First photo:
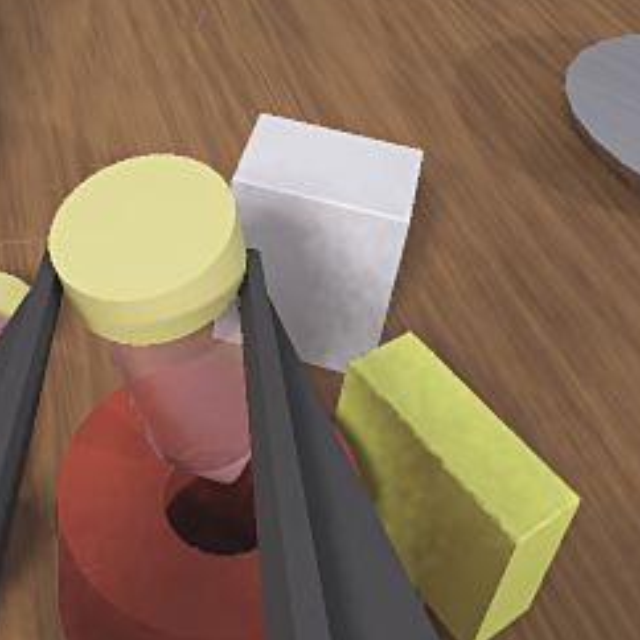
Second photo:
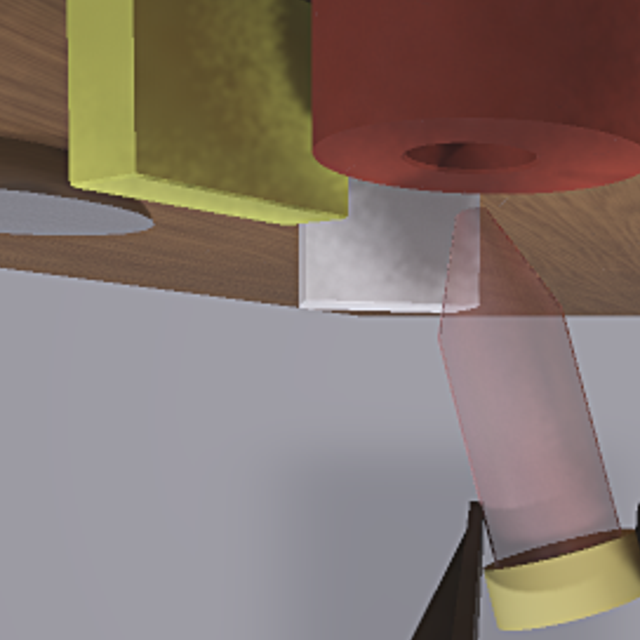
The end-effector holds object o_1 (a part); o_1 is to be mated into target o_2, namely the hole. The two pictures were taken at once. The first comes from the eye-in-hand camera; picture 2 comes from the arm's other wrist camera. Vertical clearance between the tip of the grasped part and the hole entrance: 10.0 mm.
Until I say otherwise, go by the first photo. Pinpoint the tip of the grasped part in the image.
x=226, y=468
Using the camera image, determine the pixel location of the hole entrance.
x=222, y=497
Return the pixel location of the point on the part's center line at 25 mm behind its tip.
x=203, y=402
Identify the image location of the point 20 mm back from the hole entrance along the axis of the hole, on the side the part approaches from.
x=231, y=436
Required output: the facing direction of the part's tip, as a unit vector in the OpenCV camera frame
[0.16, 0.74, 0.66]
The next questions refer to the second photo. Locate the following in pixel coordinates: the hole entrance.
x=471, y=159
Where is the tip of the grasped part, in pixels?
x=471, y=212
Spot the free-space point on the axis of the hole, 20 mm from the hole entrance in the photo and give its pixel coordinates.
x=470, y=266
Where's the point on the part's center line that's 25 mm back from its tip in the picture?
x=504, y=340
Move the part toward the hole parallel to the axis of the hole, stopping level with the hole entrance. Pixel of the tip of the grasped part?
x=471, y=159
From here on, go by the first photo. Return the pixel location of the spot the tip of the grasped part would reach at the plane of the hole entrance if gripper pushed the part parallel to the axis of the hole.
x=222, y=498
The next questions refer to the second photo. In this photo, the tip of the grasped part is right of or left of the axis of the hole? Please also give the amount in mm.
0 mm
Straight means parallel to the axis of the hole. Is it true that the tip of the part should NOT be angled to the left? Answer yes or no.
yes
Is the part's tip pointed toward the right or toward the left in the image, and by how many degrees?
Toward the left, 15°
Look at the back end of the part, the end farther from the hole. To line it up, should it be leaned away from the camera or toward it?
Away
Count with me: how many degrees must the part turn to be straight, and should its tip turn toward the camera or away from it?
7 degrees, toward the camera.
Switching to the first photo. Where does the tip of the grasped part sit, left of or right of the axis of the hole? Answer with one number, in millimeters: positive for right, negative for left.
0
